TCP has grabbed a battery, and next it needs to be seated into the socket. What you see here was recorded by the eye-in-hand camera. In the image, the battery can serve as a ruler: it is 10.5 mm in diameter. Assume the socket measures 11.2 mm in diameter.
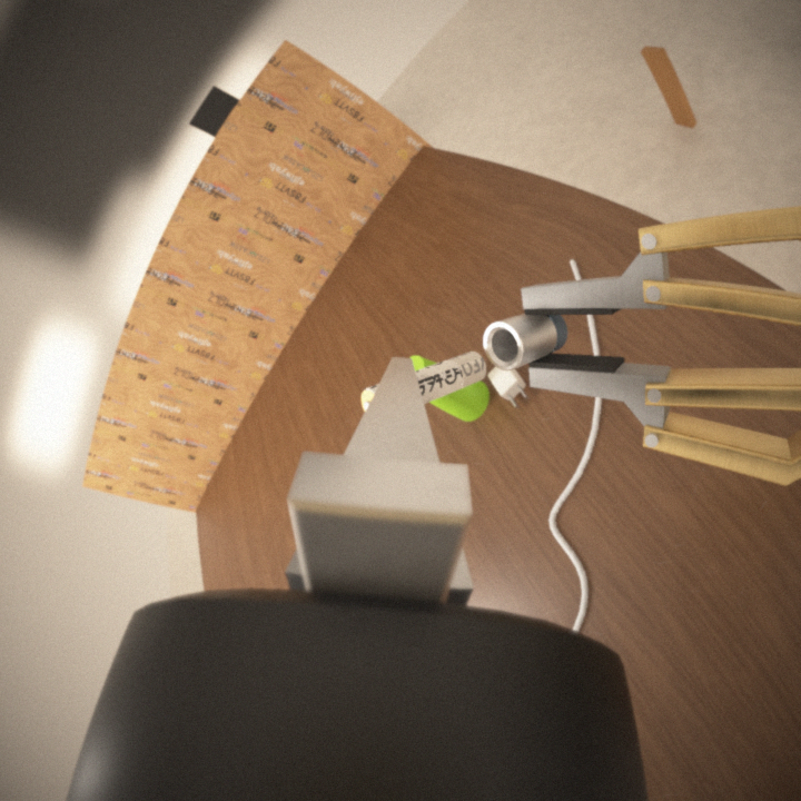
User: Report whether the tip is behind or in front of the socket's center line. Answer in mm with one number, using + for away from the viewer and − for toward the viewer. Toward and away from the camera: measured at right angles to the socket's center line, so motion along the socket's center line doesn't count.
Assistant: 12.1

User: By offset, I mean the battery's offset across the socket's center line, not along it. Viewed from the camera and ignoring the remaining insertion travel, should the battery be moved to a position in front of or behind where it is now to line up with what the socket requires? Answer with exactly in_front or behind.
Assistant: in_front

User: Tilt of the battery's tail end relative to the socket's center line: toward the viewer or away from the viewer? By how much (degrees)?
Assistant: 0.0 degrees

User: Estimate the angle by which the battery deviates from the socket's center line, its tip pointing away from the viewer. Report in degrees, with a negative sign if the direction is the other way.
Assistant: 0.0
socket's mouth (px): [502, 346]
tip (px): [475, 366]
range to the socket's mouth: 13.7 cm
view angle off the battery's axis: 45.8 degrees
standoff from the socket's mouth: 2.8 mm
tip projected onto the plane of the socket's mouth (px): [481, 364]
